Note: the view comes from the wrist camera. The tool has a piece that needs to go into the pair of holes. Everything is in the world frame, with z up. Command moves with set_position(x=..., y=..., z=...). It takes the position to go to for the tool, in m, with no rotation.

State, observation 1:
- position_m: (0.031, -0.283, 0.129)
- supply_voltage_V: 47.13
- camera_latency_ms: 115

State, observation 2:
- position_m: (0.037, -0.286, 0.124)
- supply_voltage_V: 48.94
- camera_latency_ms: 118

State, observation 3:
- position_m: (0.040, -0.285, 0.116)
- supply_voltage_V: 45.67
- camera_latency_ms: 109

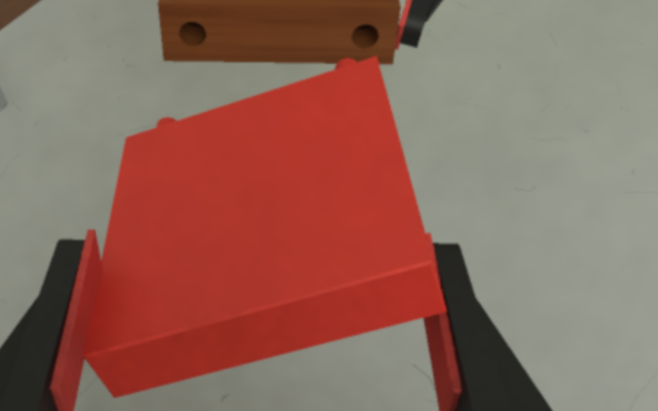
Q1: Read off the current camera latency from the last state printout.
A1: 109 ms
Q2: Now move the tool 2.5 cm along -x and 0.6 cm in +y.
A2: set_position(x=0.015, y=-0.279, z=0.116)
